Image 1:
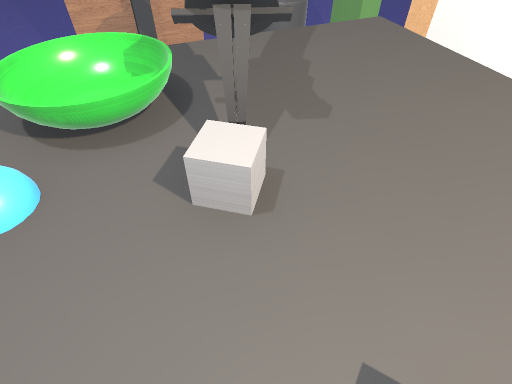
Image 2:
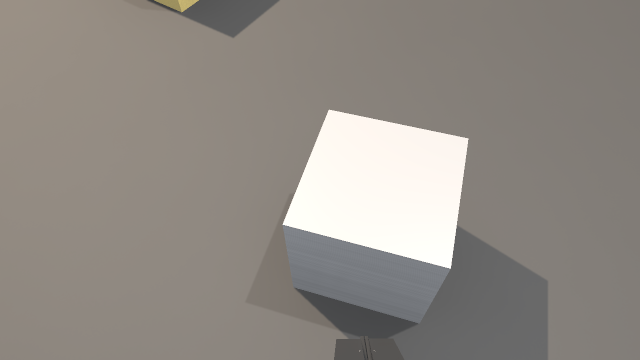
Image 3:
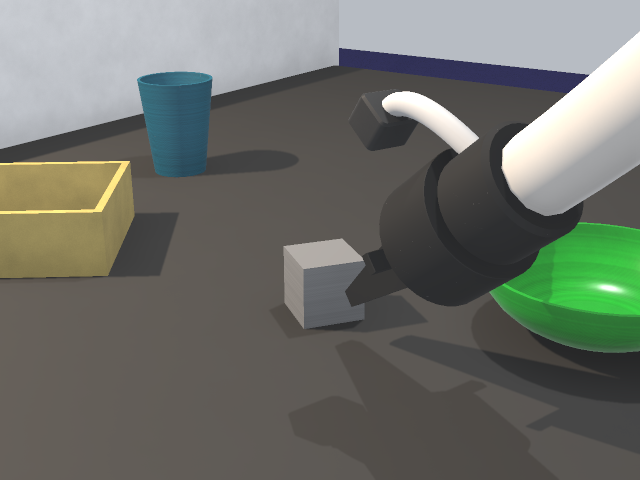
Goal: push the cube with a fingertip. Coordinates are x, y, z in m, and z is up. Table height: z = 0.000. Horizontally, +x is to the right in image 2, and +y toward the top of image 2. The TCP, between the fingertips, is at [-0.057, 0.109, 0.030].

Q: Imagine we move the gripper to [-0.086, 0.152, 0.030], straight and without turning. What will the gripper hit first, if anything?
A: The cube

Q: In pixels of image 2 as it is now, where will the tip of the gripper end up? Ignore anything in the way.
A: [264, 215]

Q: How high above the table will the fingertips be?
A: 0.030 m

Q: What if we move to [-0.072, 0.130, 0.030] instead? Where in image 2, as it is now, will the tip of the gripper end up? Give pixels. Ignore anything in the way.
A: [308, 280]

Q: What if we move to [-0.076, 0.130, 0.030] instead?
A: [296, 278]

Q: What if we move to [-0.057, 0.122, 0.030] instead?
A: [361, 306]

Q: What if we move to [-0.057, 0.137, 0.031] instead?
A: [359, 253]
